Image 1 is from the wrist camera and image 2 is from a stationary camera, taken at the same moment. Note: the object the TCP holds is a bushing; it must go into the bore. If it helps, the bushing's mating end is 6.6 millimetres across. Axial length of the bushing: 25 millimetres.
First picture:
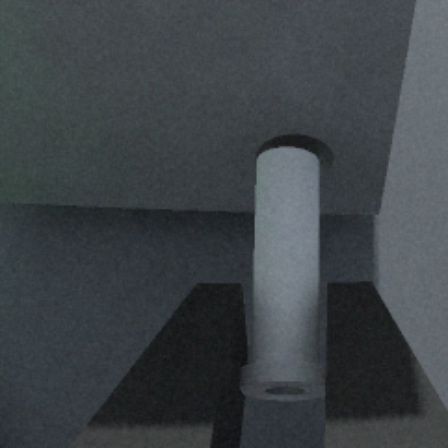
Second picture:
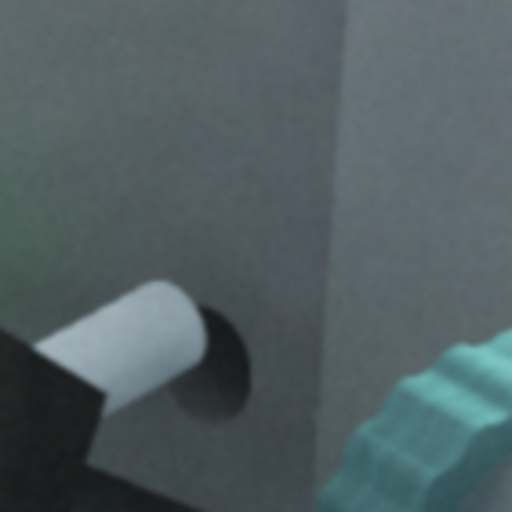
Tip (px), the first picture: (287, 161)
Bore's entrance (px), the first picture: (294, 158)
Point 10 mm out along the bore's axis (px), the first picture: (293, 233)
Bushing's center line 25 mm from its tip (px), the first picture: (285, 390)
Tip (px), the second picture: (170, 324)
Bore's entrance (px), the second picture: (205, 365)
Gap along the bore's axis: 3 mm
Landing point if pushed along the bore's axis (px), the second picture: (199, 315)
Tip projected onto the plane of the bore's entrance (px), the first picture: (288, 139)
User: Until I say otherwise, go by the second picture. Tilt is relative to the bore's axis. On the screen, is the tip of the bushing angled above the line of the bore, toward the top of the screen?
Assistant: Yes
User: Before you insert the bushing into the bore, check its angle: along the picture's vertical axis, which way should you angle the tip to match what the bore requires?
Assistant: Down
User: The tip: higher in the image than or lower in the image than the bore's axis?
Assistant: Higher
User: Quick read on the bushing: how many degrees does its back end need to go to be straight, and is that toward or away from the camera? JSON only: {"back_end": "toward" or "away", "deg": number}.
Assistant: {"back_end": "toward", "deg": 5}
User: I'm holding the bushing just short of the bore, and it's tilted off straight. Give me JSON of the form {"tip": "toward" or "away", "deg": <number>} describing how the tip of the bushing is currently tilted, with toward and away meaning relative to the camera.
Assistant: {"tip": "toward", "deg": 5}
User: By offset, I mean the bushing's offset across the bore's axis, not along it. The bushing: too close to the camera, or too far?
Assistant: Too close
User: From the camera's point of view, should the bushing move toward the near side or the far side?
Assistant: Toward the far side.
